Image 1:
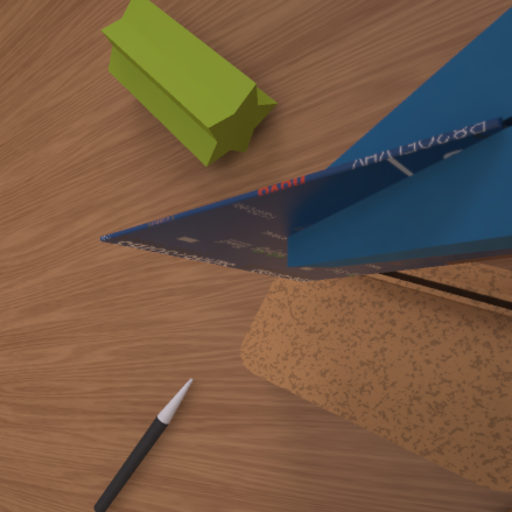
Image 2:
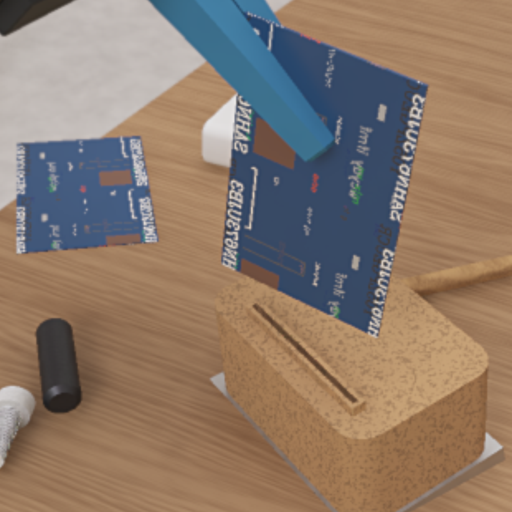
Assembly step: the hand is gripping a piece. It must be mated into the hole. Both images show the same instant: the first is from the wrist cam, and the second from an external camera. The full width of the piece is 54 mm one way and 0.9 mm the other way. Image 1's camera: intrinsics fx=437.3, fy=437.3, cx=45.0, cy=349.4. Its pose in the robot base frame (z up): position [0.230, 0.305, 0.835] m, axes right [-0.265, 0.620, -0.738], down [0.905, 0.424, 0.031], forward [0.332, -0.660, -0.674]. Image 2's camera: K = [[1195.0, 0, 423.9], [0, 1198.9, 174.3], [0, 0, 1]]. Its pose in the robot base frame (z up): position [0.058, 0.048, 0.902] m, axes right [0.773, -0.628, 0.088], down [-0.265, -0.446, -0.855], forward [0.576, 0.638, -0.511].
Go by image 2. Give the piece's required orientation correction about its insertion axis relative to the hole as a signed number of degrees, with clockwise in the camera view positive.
25°
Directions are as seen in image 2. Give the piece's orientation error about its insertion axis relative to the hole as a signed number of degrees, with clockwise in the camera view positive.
-25°
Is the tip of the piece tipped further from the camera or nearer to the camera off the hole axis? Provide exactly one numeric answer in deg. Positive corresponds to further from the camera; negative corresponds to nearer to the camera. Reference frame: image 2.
1
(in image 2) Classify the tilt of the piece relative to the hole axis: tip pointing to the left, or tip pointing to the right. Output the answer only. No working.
Left
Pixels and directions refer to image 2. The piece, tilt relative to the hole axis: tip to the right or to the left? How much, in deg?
Left, 10°
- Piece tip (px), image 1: [414, 267]
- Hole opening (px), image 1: [420, 281]
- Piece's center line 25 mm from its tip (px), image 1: [380, 255]
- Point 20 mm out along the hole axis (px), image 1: [413, 267]
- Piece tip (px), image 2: [298, 299]
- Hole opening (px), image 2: [302, 350]
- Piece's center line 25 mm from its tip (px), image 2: [307, 233]
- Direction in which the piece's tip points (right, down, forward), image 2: [-0.17, 0.81, 0.57]
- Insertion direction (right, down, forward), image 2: [0.00, 0.82, 0.57]
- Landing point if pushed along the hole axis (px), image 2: [302, 350]
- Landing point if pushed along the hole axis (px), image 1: [421, 281]
